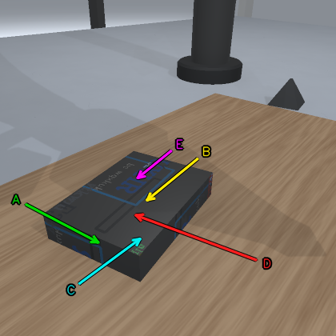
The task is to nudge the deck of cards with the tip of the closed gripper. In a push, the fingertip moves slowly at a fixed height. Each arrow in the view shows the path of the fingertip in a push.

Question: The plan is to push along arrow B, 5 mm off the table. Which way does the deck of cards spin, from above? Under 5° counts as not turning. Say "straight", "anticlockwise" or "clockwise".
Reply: straight
